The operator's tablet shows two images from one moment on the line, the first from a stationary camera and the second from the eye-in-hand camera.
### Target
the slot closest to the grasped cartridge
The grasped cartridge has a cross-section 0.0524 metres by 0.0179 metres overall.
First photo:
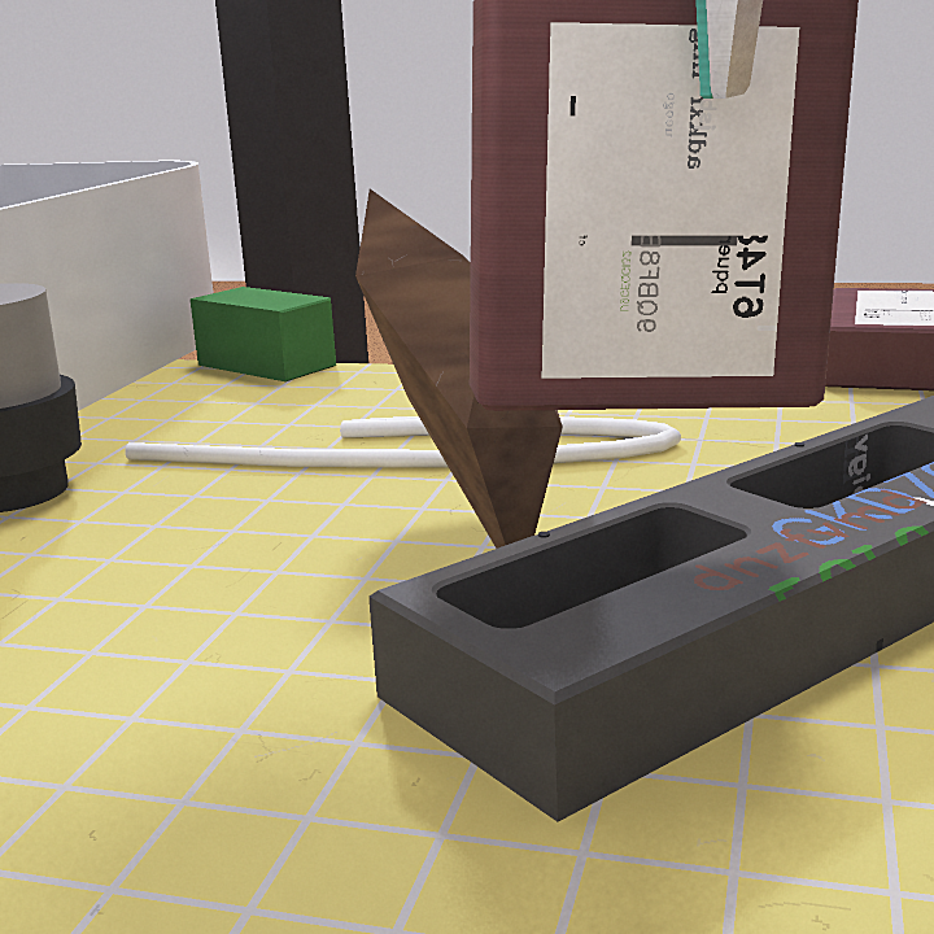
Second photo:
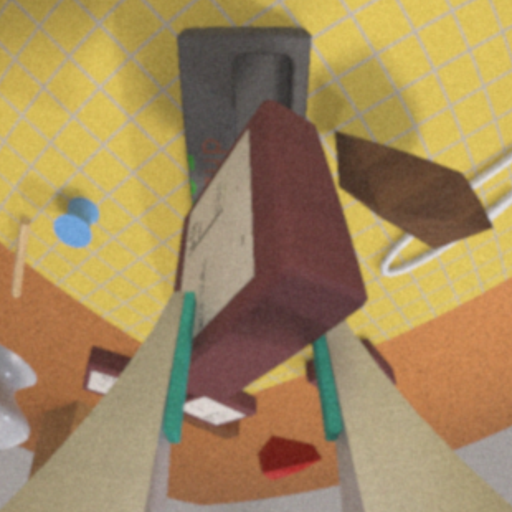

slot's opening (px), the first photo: (597, 558)
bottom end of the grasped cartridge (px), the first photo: (642, 397)
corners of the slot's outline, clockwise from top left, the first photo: (426, 588), (670, 500), (756, 531), (506, 631)
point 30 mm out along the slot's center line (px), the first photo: (595, 381)
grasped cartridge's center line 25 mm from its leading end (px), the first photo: (650, 232)
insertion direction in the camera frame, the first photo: [0.05, 0.95, 0.32]
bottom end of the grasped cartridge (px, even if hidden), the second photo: (243, 177)
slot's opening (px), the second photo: (262, 128)
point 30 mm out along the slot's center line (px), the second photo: (265, 169)
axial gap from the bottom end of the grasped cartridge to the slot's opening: 27.7 mm
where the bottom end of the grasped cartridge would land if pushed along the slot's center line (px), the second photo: (244, 138)
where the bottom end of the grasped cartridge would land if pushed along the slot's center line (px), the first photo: (642, 563)

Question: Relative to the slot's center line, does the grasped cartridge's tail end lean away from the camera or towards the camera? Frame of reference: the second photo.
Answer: away

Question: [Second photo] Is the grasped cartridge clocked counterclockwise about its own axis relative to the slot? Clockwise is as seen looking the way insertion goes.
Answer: no

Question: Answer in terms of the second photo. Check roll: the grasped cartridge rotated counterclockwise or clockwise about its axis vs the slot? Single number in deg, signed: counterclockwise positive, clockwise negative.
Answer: -31.5

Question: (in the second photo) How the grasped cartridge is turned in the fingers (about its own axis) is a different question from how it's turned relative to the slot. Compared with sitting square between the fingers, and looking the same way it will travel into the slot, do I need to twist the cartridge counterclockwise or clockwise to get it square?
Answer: counterclockwise

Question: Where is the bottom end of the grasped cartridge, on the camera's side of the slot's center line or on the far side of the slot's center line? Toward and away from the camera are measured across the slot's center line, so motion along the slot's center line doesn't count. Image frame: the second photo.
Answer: far side

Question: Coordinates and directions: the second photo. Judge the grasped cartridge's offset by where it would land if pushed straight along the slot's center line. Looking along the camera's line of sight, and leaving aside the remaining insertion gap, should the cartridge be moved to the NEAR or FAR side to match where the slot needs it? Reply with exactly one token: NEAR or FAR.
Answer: NEAR

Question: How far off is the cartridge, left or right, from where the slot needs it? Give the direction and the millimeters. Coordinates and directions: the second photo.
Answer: 6.3 mm left

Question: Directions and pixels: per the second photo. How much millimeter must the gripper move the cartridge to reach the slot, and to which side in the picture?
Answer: 6.3 mm to the right

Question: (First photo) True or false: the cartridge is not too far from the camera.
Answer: True

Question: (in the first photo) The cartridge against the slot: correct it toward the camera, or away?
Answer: away

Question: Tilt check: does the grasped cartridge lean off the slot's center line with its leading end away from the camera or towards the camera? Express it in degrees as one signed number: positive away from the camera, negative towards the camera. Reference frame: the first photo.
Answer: -4.3
